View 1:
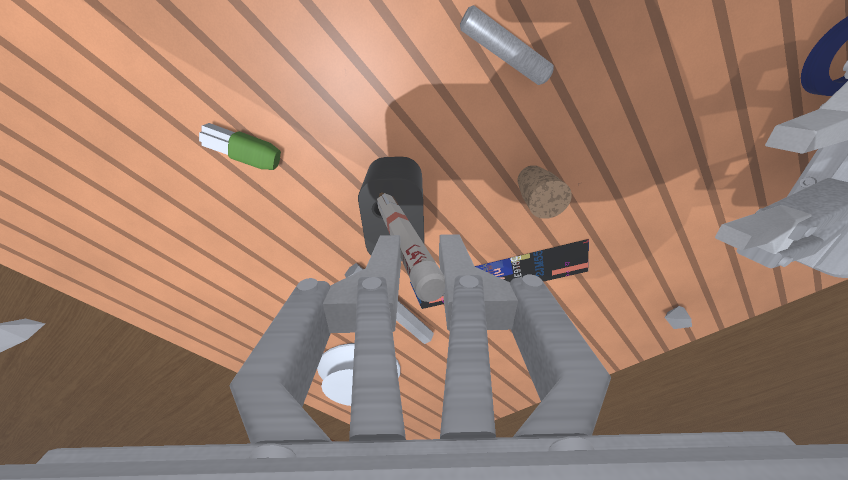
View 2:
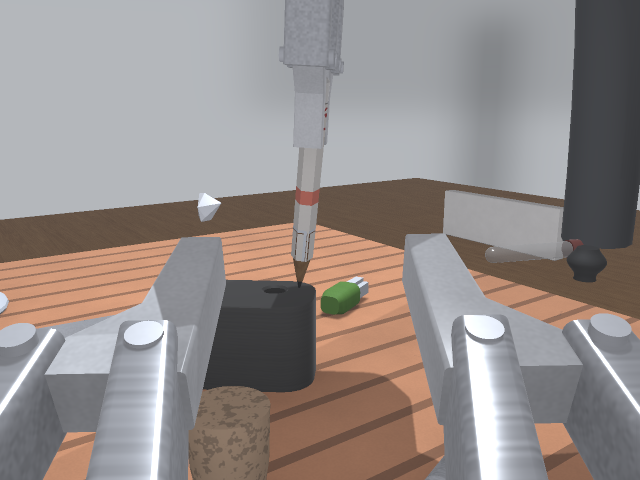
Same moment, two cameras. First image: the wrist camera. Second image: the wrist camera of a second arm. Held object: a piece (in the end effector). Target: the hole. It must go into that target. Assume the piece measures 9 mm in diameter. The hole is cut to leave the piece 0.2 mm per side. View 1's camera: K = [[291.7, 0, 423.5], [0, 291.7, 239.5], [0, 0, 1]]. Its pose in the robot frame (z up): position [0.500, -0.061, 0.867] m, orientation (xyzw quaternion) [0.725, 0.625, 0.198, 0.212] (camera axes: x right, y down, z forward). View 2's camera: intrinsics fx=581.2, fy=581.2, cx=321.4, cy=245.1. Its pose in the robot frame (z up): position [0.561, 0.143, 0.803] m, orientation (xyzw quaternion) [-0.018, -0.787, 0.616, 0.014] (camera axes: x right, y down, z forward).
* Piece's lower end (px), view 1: (380, 192)
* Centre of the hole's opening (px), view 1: (382, 209)
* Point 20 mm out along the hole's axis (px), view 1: (378, 228)
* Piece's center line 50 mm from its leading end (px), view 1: (401, 231)
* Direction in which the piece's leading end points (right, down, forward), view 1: [-0.28, -0.43, 0.86]
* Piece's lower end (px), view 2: (299, 287)
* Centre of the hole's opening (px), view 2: (274, 289)
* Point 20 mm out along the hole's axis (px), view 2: (273, 243)
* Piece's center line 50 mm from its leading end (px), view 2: (308, 177)
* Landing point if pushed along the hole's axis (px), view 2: (299, 290)
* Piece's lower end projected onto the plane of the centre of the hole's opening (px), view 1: (380, 191)
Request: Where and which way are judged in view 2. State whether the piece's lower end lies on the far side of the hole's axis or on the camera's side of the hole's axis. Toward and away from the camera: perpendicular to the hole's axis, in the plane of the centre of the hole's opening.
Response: Camera's side
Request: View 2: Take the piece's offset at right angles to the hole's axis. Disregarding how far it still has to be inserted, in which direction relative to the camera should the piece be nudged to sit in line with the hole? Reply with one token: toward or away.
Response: away
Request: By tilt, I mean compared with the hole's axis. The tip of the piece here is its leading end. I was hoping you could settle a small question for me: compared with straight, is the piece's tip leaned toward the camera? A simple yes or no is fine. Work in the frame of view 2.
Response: No
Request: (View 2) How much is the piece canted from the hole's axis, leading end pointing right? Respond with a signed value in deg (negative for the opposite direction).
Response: -4
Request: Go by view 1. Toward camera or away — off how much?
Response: 10.0 mm toward the camera.
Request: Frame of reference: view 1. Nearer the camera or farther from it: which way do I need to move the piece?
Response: Farther from it.
